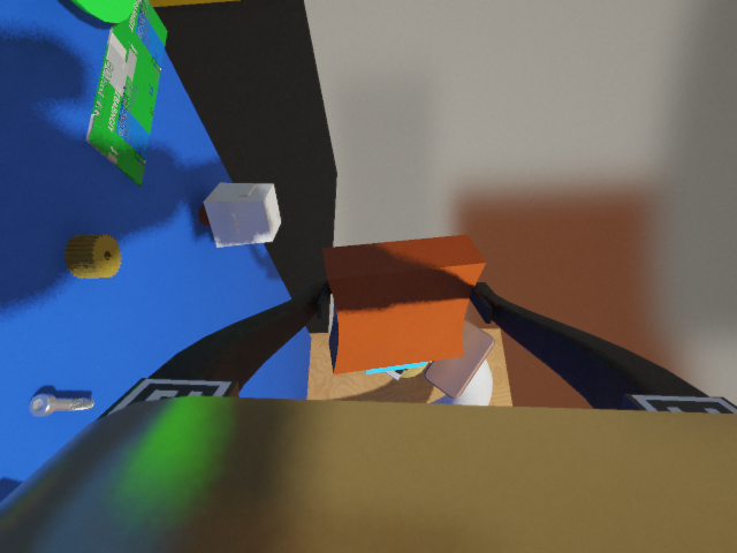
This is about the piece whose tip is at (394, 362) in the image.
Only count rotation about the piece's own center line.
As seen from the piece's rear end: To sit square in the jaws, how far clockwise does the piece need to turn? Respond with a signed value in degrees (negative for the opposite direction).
12
